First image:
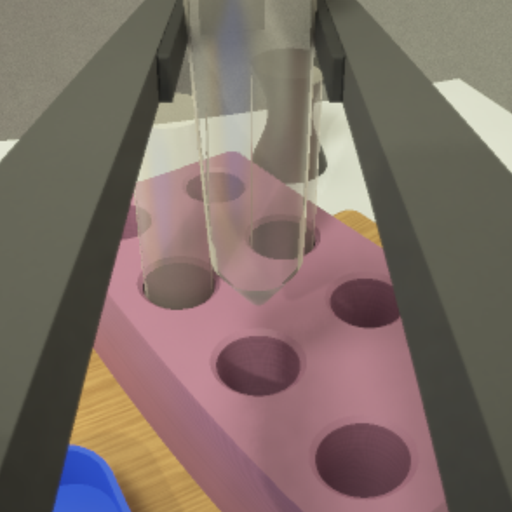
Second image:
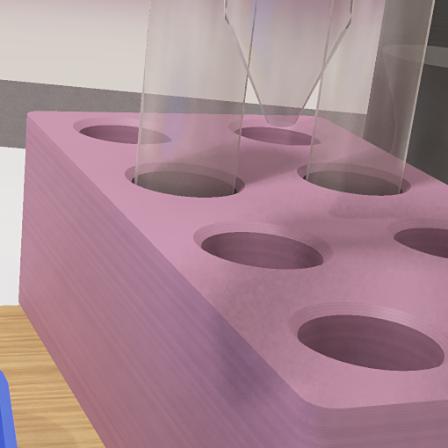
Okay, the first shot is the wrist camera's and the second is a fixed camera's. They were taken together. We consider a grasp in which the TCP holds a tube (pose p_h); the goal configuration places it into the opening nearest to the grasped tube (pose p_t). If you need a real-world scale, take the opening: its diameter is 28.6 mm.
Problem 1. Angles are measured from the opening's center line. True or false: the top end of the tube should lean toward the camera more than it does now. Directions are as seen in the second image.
False
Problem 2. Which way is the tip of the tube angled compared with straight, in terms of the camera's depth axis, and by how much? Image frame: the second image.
Away from the camera, 14°
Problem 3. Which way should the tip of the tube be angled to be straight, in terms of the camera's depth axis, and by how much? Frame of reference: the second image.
Toward the camera, 14°
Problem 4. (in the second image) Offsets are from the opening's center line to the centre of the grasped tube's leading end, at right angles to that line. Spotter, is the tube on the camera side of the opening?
No
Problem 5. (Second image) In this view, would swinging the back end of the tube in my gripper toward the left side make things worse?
Yes
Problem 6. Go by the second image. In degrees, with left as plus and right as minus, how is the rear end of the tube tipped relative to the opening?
+4°
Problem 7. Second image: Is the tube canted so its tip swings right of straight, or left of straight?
Right
